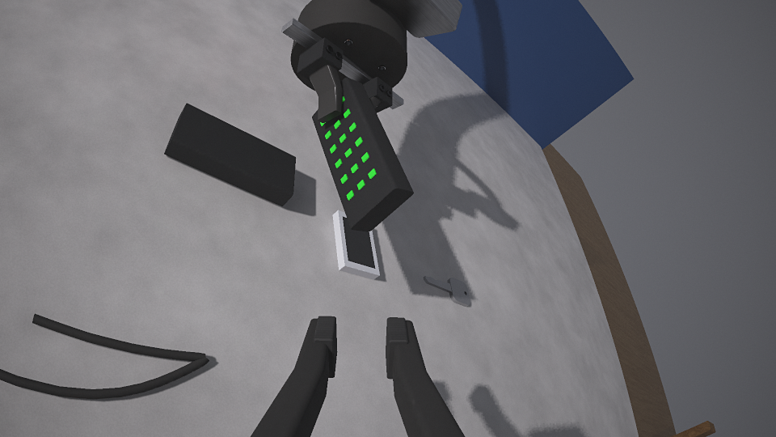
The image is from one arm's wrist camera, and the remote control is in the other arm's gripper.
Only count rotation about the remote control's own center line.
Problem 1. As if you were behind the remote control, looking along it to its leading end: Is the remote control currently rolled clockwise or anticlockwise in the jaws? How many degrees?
8 deg clockwise
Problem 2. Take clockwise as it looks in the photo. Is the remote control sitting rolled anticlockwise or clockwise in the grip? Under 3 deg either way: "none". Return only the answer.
Anticlockwise
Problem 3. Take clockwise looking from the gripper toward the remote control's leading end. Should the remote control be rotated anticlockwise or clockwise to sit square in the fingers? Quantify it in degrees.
8 deg anticlockwise
